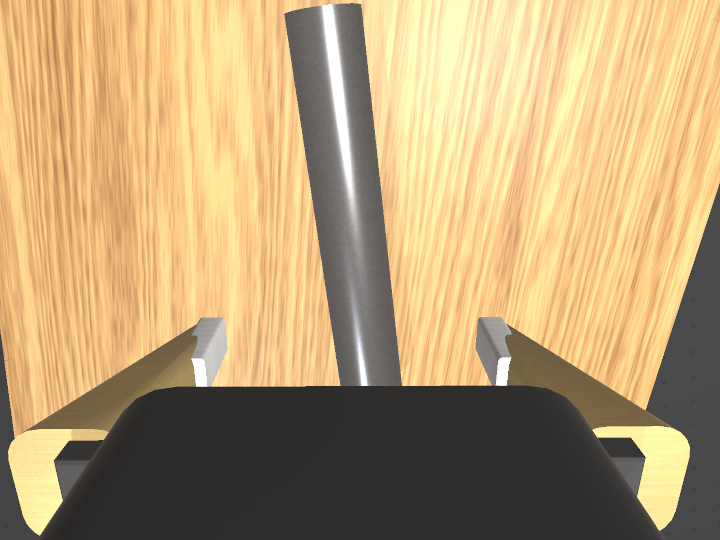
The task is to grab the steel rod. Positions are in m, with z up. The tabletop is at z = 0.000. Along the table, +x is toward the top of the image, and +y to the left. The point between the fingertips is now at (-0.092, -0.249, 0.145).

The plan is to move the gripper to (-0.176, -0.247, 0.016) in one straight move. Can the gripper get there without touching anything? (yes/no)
yes
